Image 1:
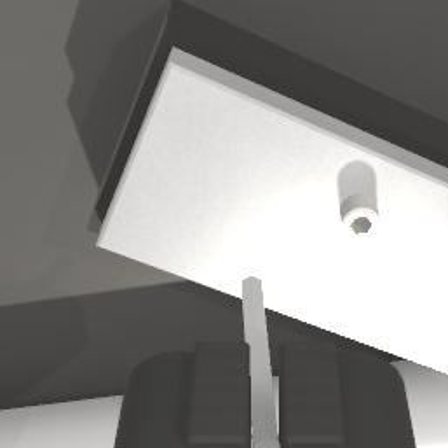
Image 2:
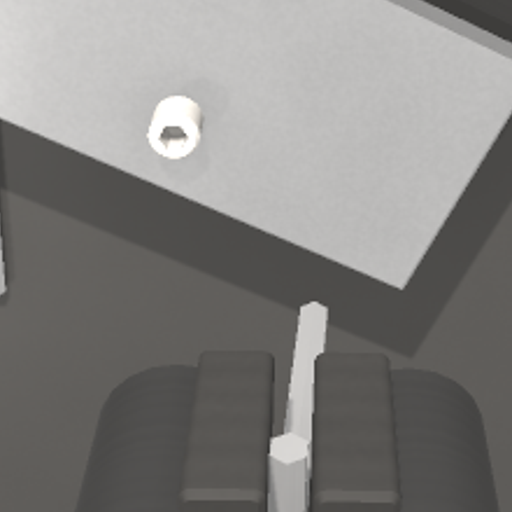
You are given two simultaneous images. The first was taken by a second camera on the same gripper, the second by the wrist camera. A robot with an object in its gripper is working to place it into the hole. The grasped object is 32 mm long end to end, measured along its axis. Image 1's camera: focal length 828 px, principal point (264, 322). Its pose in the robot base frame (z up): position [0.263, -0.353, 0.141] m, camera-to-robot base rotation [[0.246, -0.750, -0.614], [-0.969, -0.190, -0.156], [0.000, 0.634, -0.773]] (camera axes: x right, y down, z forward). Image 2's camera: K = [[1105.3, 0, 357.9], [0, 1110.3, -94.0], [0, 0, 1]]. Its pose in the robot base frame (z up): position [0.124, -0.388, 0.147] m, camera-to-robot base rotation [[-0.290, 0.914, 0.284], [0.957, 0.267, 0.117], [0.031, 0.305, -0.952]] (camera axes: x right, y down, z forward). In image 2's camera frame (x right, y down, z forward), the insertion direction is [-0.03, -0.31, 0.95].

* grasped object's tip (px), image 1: (251, 283)
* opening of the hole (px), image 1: (361, 225)
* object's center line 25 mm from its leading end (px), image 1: (263, 420)
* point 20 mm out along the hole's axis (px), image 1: (373, 300)
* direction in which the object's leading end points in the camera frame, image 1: [-0.07, -0.65, 0.75]
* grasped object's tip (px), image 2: (314, 313)
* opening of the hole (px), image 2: (173, 138)
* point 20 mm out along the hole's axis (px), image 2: (149, 233)
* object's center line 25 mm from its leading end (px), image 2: (291, 504)
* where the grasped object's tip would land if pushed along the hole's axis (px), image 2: (315, 186)
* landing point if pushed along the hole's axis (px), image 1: (253, 192)

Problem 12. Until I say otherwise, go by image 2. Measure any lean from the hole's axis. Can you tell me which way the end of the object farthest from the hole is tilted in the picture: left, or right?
Left

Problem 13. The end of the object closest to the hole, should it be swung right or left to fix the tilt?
It should be swung left.

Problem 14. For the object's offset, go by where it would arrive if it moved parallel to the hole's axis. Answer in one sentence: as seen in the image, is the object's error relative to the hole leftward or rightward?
Its error is rightward.

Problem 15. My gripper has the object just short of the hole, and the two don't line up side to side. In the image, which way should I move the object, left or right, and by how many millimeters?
Left, 18.2 mm

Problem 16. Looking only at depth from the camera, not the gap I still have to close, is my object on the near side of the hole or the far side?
It's on the far side.

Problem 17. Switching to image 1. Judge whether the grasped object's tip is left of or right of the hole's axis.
left

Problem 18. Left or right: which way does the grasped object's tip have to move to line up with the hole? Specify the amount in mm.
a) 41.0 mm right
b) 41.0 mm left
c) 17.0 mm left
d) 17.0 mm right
d
